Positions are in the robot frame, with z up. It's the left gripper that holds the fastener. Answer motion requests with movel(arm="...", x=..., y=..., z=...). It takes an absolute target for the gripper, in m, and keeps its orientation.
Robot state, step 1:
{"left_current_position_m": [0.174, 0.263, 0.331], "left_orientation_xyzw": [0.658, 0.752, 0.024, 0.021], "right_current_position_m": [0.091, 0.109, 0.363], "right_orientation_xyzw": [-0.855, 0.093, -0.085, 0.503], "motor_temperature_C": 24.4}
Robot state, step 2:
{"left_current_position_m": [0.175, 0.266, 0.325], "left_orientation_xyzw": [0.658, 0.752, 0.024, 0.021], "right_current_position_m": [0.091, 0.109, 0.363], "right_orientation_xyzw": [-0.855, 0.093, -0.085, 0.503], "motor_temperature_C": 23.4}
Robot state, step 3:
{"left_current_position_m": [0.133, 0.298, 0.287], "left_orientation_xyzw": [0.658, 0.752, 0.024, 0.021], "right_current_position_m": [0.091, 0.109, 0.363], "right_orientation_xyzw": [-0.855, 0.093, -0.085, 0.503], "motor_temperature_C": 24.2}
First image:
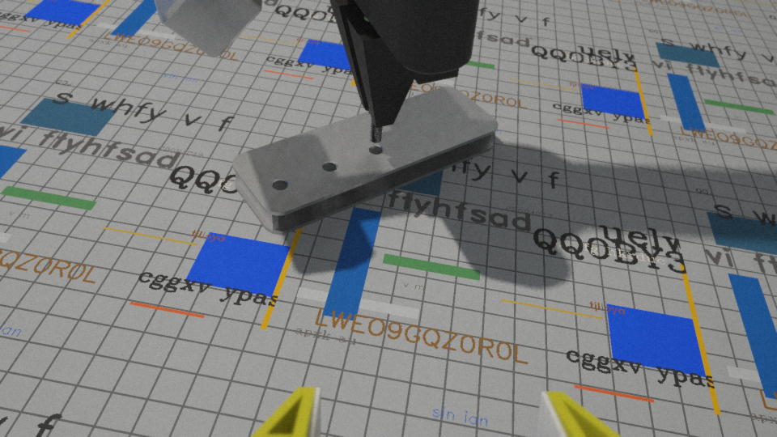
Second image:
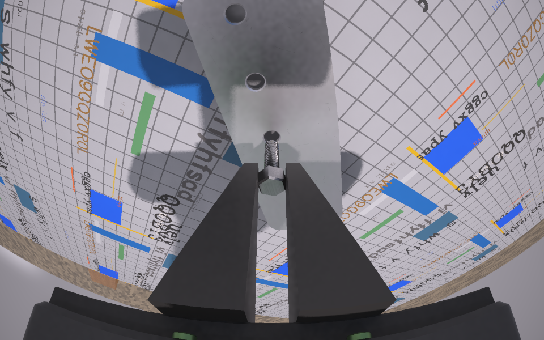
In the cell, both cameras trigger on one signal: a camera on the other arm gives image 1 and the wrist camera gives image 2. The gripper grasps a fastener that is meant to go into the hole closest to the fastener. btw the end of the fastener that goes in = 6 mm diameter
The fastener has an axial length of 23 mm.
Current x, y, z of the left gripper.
[0.133, 0.298, 0.287]
